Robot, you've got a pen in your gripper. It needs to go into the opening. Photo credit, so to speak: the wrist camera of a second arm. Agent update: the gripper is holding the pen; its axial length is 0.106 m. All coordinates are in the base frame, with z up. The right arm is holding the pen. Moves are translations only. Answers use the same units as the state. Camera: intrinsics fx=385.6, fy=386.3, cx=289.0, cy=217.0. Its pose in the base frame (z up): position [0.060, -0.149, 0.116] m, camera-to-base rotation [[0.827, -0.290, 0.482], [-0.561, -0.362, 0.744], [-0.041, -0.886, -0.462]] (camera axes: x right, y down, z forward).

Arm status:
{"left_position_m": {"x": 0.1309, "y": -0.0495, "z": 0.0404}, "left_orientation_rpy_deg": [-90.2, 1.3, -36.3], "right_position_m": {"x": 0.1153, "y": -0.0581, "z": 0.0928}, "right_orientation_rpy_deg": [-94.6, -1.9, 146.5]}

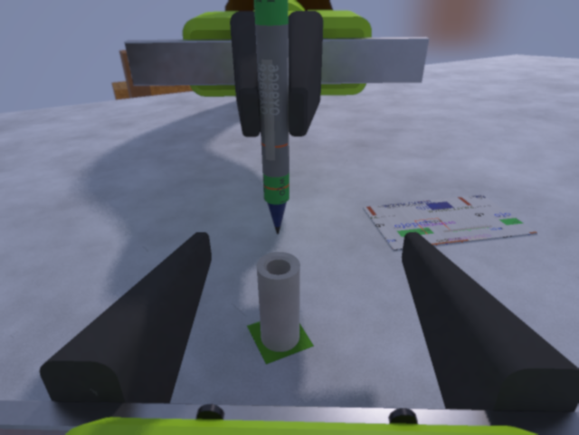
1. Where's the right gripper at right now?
{"x": 0.1153, "y": -0.0581, "z": 0.0928}

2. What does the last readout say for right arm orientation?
[-94.6, -1.9, 146.5]

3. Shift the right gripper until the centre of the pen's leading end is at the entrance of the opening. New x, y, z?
{"x": 0.1155, "y": -0.0568, "z": 0.0792}
